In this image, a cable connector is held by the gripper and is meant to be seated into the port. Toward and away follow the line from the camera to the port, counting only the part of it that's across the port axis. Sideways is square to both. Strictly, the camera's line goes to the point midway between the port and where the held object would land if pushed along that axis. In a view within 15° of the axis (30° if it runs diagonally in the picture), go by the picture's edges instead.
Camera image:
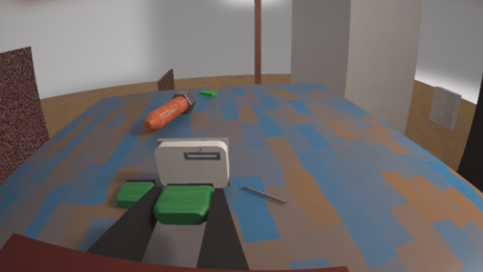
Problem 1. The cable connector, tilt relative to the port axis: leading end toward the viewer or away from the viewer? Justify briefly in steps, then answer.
If it were straight, the cable connector would be seen about 37° from end-on
It's seen about 32° from end-on
Its tail end leans 37 - 32 = 5° toward the viewer, so its leading end points away from the viewer
So: away
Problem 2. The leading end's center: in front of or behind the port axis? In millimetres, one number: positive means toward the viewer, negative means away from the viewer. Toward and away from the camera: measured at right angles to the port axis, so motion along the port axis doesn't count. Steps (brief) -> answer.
Leading end at (190, 187), port at (201, 156)
Gap along the axis ≈ 53.8 mm
Pushed straight in, it lands at (204, 150)
Its miss has a component of 6.2 px toward the viewer
Scale that way ≈ 1.04 px/mm
Offset = 6.2 / 1.04 = 6.0 mm
So: 6.0
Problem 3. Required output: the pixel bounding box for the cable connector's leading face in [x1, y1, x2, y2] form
[167, 182, 214, 192]
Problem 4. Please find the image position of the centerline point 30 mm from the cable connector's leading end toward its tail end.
(181, 214)
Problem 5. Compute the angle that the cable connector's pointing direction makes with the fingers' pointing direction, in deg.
8 degrees
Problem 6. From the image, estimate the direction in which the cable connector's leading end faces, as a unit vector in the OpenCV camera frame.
[-0.06, -0.36, 0.93]
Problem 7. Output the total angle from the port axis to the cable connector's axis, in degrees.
6 degrees
